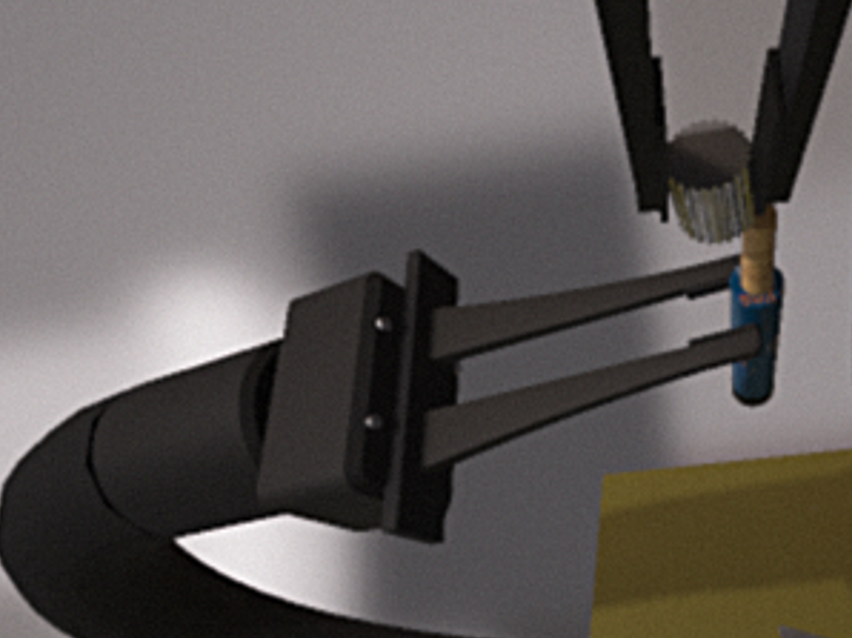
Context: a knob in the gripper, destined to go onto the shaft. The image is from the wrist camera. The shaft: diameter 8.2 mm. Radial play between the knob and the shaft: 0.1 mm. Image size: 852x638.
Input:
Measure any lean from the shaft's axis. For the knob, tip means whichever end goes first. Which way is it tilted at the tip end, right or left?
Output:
right
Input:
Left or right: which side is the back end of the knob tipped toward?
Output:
Left
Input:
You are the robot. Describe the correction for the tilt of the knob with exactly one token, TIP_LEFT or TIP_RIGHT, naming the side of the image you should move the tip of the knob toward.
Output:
TIP_LEFT
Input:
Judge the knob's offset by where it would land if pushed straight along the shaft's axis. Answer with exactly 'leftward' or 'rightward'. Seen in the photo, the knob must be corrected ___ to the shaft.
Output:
rightward
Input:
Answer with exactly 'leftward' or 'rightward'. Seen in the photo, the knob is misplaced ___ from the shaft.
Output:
leftward
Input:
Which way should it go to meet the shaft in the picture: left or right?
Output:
Right
